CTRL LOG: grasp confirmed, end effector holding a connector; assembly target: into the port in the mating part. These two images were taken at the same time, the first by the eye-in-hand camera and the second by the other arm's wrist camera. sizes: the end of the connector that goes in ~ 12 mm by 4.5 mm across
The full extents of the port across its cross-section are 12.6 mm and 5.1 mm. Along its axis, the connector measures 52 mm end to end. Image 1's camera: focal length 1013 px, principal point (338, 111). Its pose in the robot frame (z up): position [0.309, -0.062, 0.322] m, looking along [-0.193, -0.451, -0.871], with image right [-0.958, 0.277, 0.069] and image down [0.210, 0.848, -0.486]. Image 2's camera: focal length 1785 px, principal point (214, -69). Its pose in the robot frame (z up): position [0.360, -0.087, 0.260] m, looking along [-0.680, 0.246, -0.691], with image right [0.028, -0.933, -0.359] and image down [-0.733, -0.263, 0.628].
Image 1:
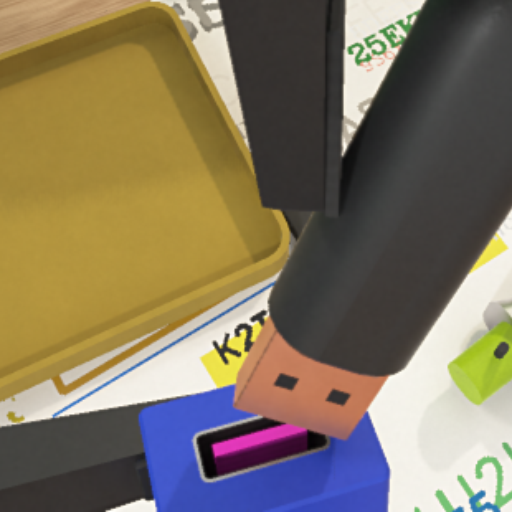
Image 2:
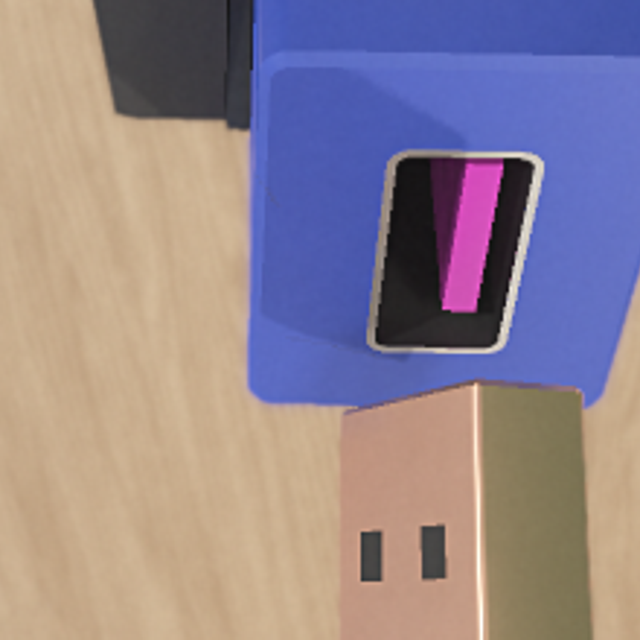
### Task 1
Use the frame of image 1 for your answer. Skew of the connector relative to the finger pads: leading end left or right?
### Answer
Left

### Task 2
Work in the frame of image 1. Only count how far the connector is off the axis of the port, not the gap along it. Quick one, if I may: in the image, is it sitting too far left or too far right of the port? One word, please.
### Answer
right

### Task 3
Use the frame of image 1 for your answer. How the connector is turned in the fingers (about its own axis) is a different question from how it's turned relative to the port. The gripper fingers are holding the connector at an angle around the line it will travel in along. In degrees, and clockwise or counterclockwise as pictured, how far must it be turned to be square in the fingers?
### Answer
1.5 degrees, clockwise

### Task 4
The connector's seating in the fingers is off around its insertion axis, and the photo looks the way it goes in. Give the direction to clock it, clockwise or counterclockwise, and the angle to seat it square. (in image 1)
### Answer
clockwise, 1.5°

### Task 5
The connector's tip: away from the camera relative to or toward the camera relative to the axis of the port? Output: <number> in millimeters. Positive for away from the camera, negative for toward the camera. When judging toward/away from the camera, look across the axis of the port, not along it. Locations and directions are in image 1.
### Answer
1

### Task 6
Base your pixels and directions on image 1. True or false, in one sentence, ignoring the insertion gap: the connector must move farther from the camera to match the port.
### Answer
False, it must not move farther from the camera.

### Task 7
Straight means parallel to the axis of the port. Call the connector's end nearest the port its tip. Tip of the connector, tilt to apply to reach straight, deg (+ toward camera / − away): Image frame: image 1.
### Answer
-4.5°

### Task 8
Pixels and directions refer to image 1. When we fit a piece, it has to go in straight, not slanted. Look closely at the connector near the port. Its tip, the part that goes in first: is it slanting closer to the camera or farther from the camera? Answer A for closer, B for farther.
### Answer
A

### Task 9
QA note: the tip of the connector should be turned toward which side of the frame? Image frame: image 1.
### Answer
Right

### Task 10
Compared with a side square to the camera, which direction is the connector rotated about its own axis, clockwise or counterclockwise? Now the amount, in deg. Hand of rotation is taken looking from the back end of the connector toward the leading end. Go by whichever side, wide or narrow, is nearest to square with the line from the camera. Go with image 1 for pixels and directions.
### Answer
Counterclockwise, 21.3 degrees

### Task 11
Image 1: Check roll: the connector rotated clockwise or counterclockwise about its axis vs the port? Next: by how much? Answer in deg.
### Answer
Clockwise, 20.0 degrees

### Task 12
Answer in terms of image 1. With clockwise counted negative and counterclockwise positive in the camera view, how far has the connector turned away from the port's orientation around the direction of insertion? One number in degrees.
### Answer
-20.0°
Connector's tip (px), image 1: (291, 407)
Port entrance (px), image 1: (261, 440)
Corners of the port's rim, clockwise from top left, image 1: (195, 436), (314, 403), (328, 445), (205, 481)
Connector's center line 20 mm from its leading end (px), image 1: (374, 269)
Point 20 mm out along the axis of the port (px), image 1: (250, 317)
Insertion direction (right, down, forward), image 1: [0.00, 0.75, 0.66]
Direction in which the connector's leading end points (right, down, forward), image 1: [-0.39, 0.76, 0.51]
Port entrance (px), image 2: (449, 257)
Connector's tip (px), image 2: (453, 398)
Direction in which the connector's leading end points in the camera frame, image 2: [0.03, -0.93, 0.36]
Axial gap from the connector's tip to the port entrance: 4 mm
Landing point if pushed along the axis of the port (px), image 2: (445, 305)
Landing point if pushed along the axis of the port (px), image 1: (292, 431)
